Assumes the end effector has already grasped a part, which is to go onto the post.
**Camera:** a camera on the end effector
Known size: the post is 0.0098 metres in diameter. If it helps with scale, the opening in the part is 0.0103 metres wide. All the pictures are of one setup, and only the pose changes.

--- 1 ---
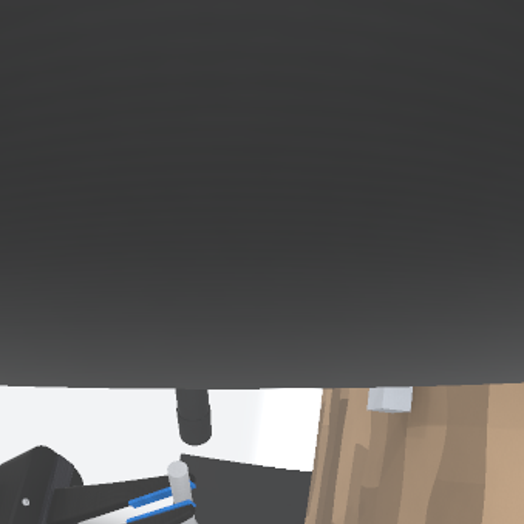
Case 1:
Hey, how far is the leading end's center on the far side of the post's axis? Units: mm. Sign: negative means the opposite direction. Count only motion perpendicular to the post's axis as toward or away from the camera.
2.3
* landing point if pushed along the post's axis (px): [198, 462]

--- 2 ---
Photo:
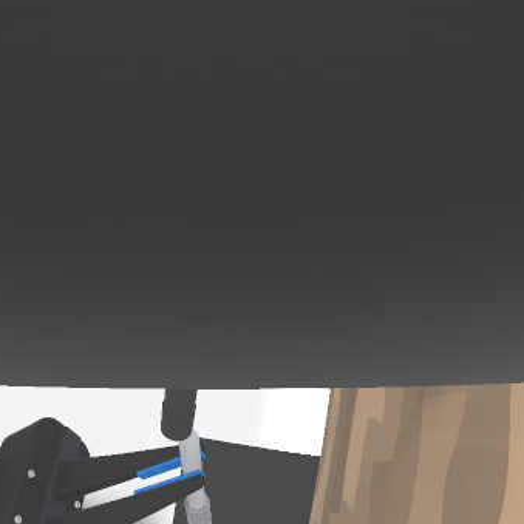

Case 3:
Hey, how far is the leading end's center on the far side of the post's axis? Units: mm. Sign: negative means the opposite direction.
-1.1
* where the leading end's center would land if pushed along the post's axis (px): [178, 440]

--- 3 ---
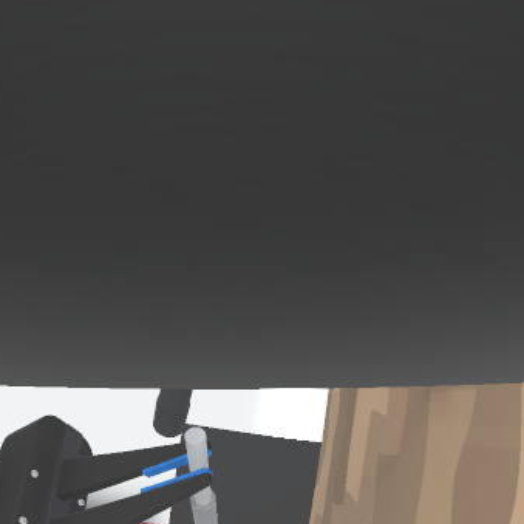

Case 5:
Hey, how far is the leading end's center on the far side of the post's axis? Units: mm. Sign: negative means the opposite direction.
2.5
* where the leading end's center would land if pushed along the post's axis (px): [170, 434]

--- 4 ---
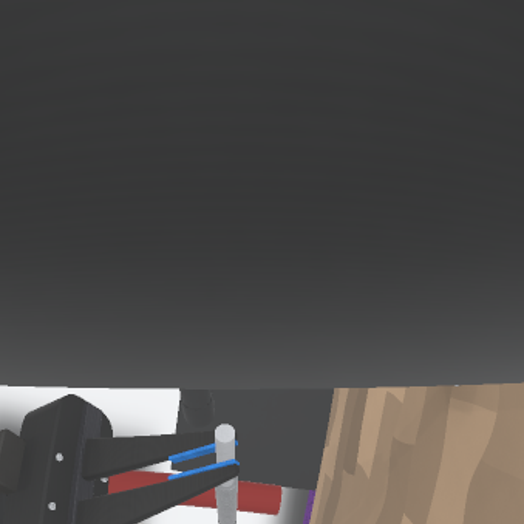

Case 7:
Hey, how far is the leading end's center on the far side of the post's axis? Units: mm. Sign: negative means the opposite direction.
5.0
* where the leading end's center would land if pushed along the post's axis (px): [201, 425]

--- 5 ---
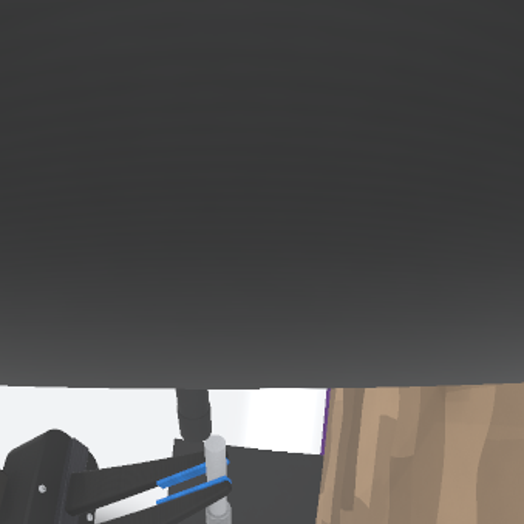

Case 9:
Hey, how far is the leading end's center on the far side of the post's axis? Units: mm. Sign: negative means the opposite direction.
2.5
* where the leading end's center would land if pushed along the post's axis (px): [196, 440]

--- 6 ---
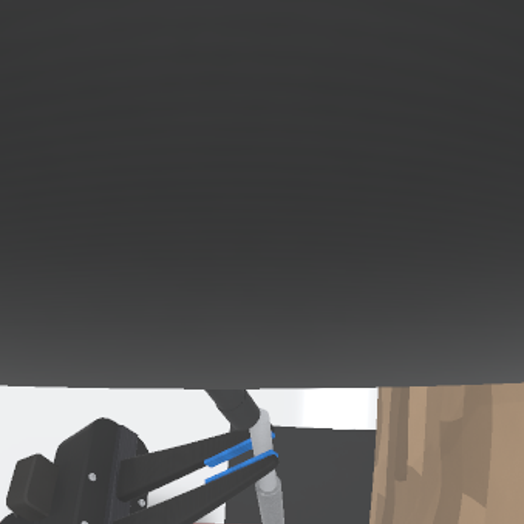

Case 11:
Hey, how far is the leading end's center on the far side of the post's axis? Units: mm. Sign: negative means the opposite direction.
-0.7
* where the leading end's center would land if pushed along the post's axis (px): [246, 420]

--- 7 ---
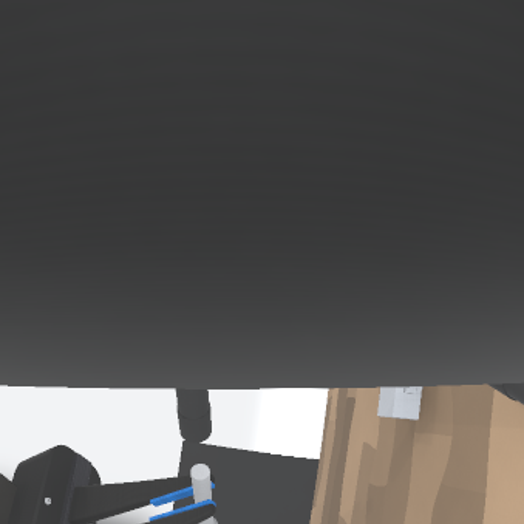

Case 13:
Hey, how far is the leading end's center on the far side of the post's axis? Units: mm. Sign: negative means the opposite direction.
0.0
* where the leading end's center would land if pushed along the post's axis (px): [200, 471]

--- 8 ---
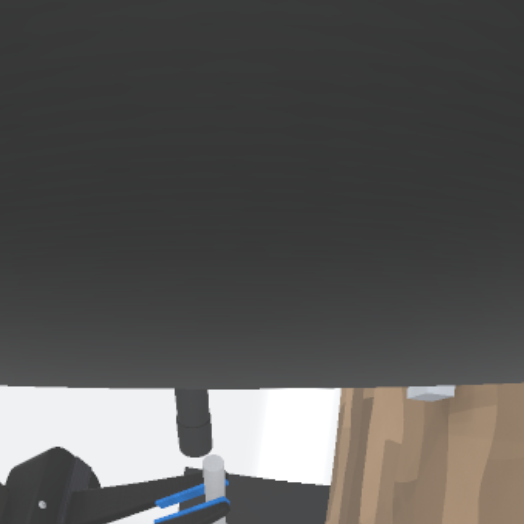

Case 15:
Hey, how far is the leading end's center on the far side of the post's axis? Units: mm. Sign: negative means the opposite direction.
-0.4
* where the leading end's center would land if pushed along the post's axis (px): [197, 464]
